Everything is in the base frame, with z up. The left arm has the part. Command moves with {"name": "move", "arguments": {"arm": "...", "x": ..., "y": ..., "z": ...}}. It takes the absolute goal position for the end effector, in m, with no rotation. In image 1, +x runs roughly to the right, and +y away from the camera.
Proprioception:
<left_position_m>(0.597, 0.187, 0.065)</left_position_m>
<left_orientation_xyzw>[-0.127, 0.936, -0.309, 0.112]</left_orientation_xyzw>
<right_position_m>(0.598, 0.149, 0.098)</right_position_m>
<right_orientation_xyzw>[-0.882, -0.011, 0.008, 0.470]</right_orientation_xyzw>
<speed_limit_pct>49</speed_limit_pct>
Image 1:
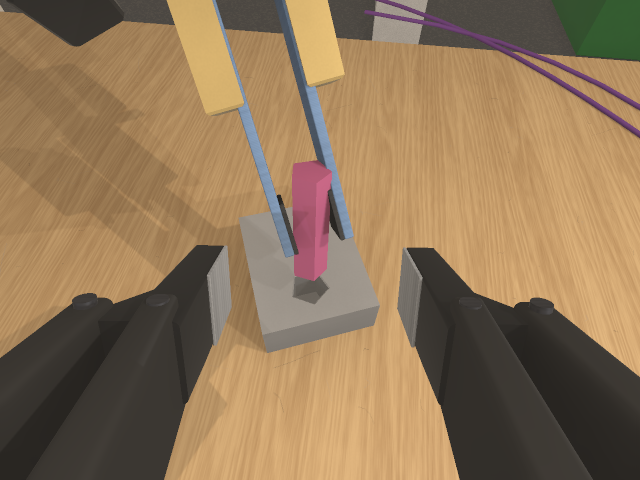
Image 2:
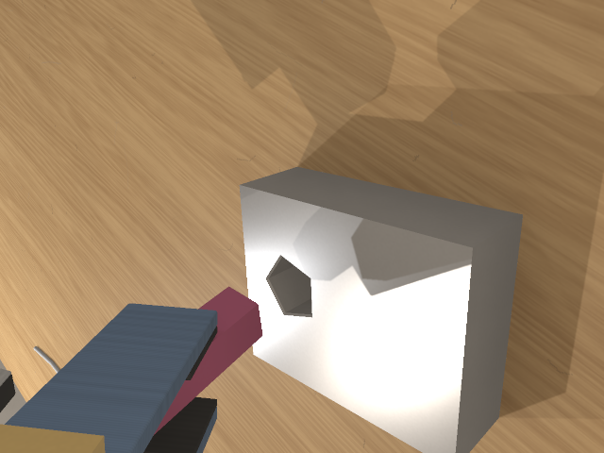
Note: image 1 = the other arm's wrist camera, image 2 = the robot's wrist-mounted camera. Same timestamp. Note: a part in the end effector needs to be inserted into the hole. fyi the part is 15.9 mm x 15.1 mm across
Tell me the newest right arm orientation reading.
[-0.882, -0.011, 0.008, 0.470]
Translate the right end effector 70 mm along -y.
{"name": "move", "arguments": {"arm": "right", "x": 0.598, "y": 0.079, "z": 0.098}}
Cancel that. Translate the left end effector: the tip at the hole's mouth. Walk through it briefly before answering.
Now at (0.597, 0.187, 0.065)
Move by (0.000, 0.000, -0.019)
x: 0.597 + 0.000 = 0.597
y: 0.187 + 0.000 = 0.187
z: 0.065 - 0.019 = 0.046
Final answer: {"name": "move", "arguments": {"arm": "left", "x": 0.597, "y": 0.187, "z": 0.046}}
